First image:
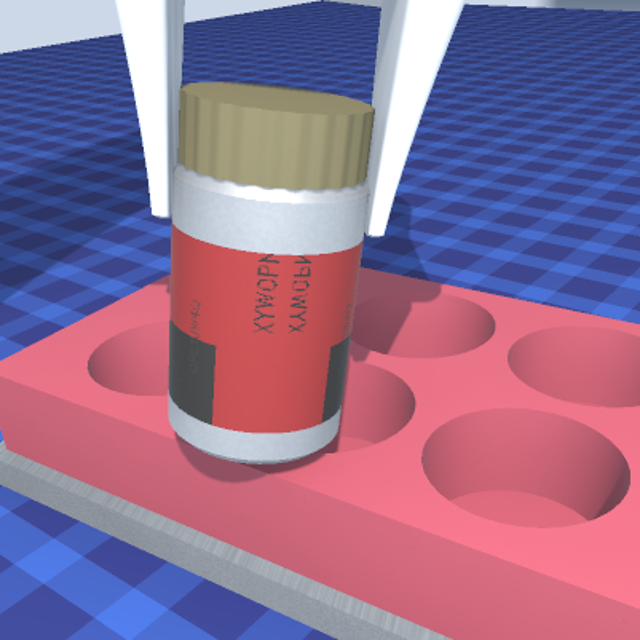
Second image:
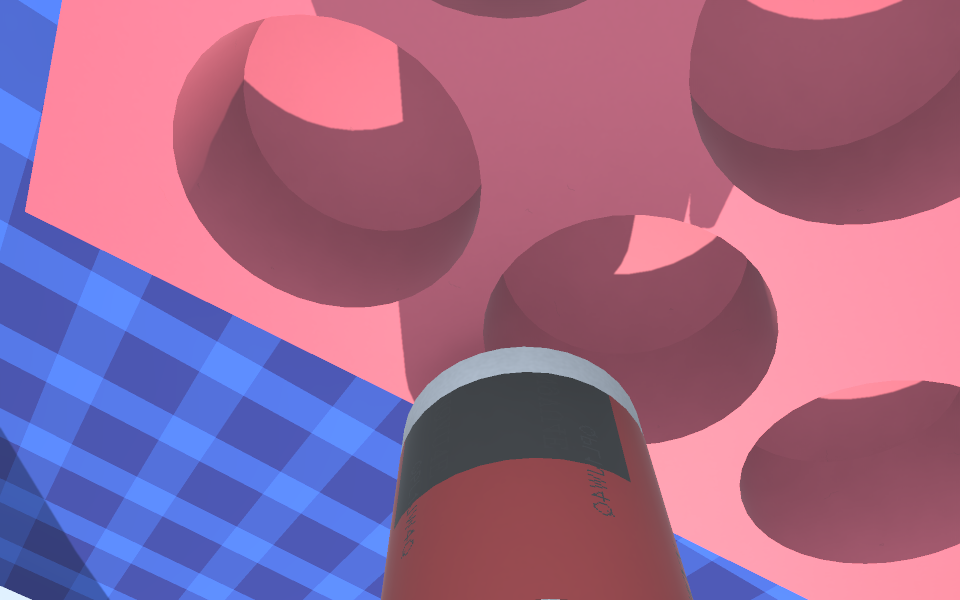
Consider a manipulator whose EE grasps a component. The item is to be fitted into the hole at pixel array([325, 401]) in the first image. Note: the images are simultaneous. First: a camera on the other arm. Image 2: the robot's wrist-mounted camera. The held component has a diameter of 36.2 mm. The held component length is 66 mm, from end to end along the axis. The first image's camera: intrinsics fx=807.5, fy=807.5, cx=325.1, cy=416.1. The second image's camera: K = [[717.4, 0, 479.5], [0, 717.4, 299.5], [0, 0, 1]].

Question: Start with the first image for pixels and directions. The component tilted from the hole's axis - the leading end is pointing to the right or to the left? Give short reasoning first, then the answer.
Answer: Leading end at [253, 424]
50 mm back along its center line: [271, 189]
If it were straight, that would be at [232, 193]
The difference has a component of 38.7 px to the right
At about 5.46 px/mm, that's 38.7 / 5.46 = 7.1 mm
Its rear end leans asin(7.1 / 50) = 8° that way, so its leading end points to the left
Answer: left
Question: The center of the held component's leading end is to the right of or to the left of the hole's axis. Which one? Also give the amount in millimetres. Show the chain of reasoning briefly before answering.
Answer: Leading end at [253, 424], hole at [325, 401]
Gap along the axis ≈ 4.4 mm
Pushed straight in, it lands at [255, 441]
Its miss has a component of 72.3 px to the left
Scale that way ≈ 4.43 px/mm
Offset = 72.3 / 4.43 = 16.3 mm
Answer: left, 16.3 mm
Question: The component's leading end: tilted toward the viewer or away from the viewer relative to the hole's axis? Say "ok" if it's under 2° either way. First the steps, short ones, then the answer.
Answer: If it were straight, the component would be seen about 57° from end-on
It's seen about 61° from end-on
Its rear end leans 61 - 57 = 4° away from the viewer, so its leading end points toward the viewer
Answer: toward
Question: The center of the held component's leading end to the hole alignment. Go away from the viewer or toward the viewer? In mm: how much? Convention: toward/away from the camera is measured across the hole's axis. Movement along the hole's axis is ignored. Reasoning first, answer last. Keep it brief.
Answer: The first image: leading end at [253, 424], hole at [325, 401]
The second image: leading end at [520, 436], hole at [625, 342]
Let g be the gap along the axis, d the offset away from the first image's camera, and s the offset to the right in the first image
s ≈ -16.3 mm
In the first image it looks -4.2 mm out along the axis: 0.85 g + 0.52 d + 0.03 s = -4.2
In the second image it looks 13.8 mm out along the axis: 0.61 g - 0.79 d + 0.03 s = 13.8
Solving: g = 4.6 mm, d = -14.6 mm
Answer: away, 14.6 mm
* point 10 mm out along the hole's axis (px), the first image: [324, 364]
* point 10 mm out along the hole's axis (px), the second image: [628, 388]
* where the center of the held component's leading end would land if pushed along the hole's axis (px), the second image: [523, 416]
